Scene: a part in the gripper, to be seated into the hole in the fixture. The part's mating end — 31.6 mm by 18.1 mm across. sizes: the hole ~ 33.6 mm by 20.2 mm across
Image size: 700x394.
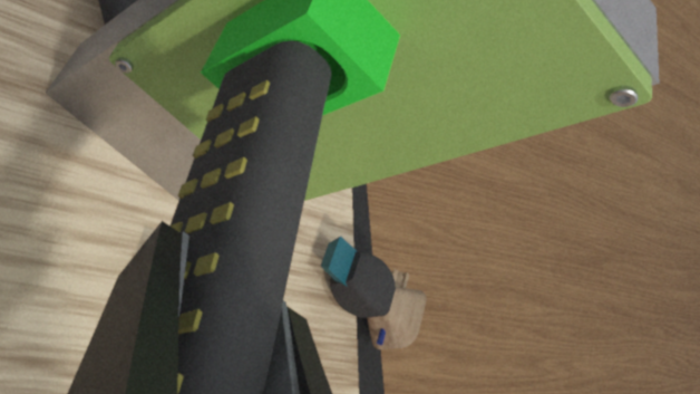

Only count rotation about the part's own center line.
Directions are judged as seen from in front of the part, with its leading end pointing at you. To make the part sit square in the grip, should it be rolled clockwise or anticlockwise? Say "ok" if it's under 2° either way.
Clockwise

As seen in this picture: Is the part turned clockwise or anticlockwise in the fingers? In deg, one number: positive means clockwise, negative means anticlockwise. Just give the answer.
14

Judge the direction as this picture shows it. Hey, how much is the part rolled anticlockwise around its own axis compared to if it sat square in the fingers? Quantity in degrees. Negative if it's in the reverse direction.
-14

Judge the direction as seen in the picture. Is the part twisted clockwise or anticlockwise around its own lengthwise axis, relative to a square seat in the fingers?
Clockwise
